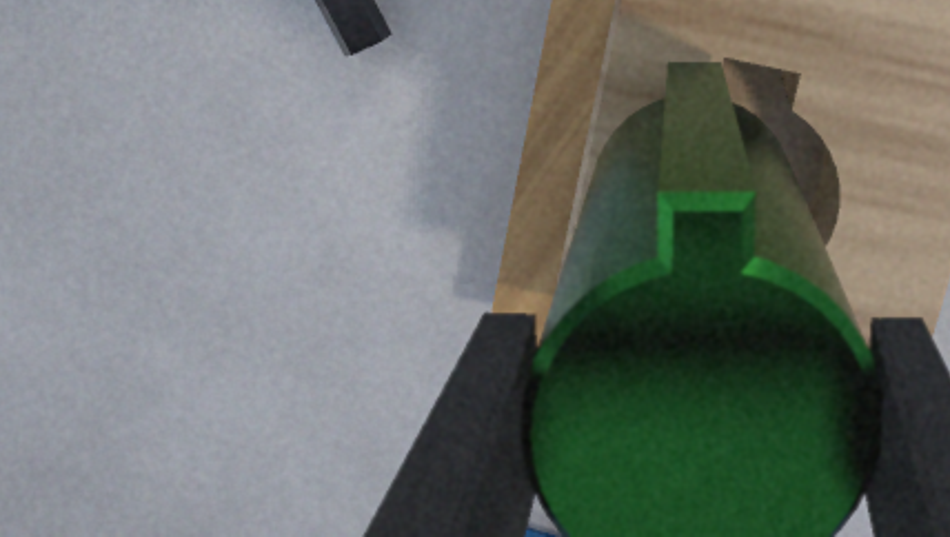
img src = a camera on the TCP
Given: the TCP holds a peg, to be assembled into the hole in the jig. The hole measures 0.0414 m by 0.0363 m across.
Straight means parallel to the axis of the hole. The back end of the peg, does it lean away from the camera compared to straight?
No
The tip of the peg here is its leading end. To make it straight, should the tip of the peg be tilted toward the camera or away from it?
The tip should be tilted 5.2° toward the camera.
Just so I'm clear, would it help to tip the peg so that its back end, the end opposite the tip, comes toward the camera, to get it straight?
No
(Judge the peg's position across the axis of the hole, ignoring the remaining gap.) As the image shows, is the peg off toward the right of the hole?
No
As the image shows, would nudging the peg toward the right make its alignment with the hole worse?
No
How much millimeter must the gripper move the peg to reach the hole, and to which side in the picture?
6.0 mm to the right
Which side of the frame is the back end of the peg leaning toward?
Right
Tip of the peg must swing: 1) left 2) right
2
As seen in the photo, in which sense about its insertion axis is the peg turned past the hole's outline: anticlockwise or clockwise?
anticlockwise
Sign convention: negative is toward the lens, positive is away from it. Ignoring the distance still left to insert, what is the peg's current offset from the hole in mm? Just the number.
-3.0
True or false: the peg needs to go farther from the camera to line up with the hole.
True
